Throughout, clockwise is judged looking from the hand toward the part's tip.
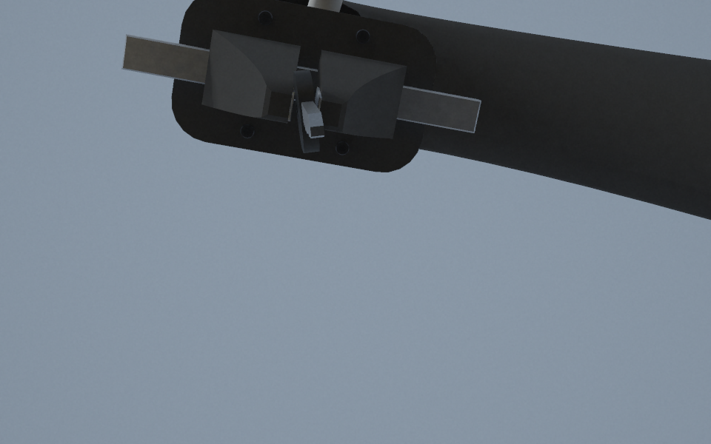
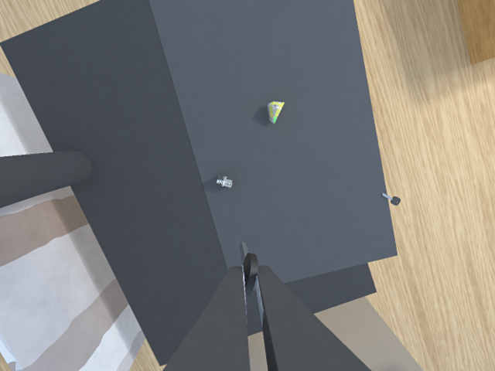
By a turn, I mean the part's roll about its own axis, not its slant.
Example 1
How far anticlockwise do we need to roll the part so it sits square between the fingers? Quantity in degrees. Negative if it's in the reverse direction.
+16
